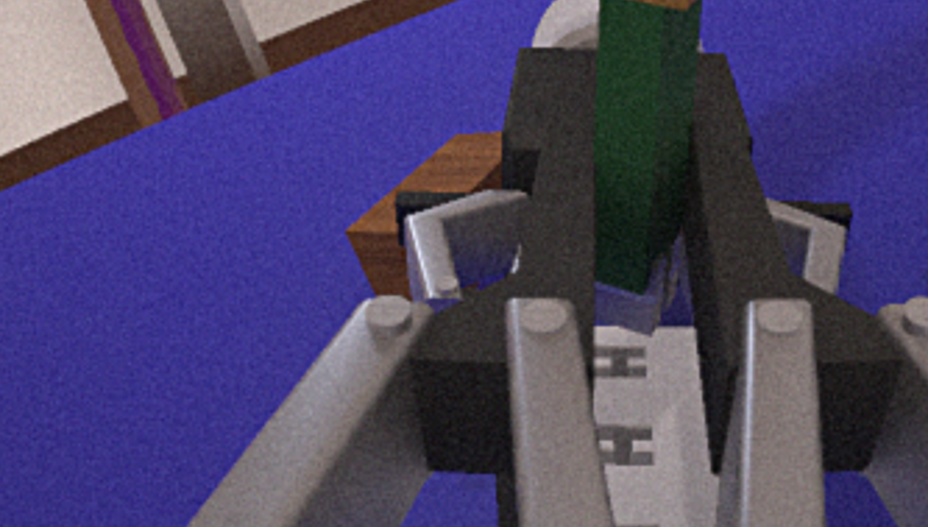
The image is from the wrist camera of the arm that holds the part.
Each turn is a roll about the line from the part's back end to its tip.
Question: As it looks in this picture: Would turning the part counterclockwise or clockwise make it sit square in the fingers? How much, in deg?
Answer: 24° counterclockwise
